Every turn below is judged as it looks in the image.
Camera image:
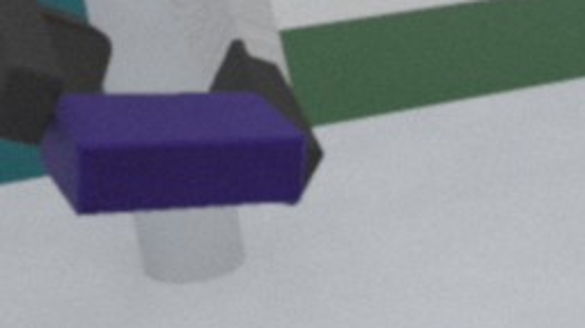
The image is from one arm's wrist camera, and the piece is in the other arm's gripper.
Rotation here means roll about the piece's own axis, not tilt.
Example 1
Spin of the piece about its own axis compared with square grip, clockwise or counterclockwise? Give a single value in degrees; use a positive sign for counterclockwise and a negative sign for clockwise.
17
